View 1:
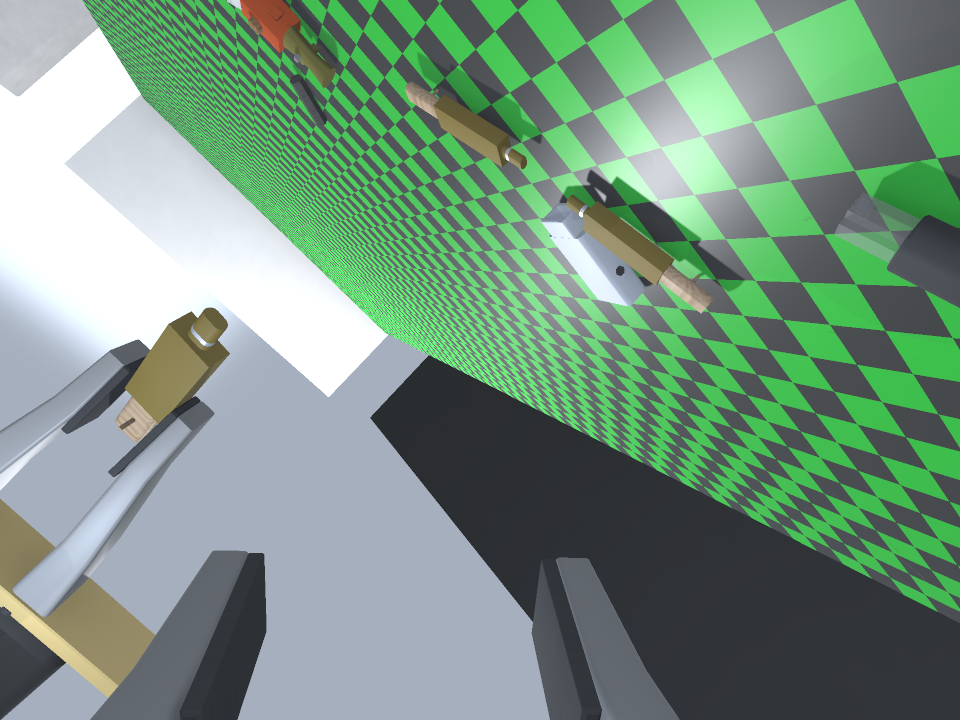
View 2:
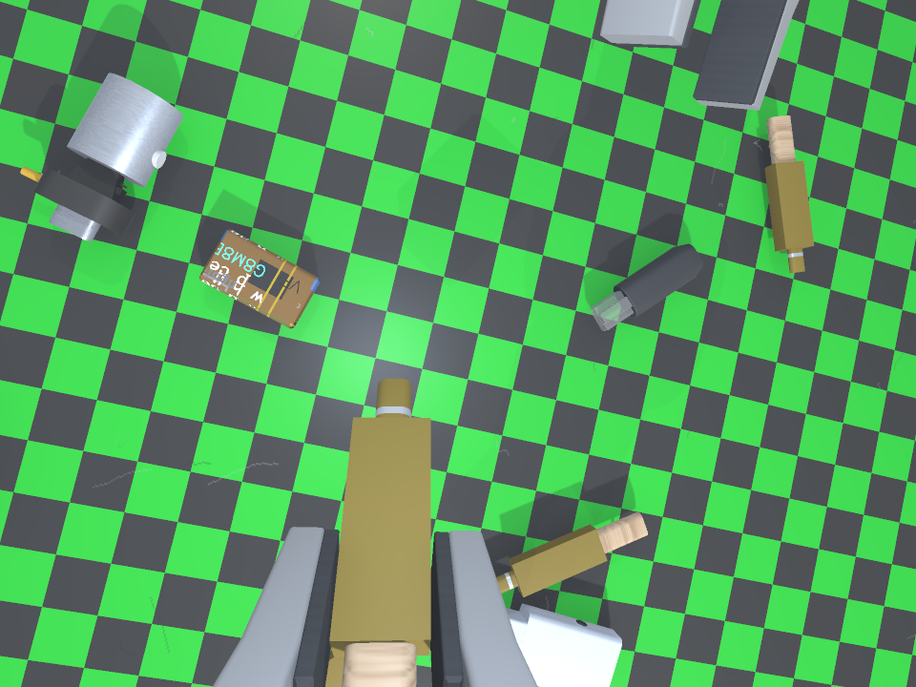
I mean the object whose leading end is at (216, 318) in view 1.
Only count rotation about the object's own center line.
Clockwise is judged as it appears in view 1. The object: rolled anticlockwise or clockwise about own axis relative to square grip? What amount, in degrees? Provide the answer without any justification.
3° clockwise
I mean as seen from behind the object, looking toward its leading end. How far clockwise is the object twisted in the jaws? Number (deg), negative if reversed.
-3
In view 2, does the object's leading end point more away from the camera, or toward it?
away
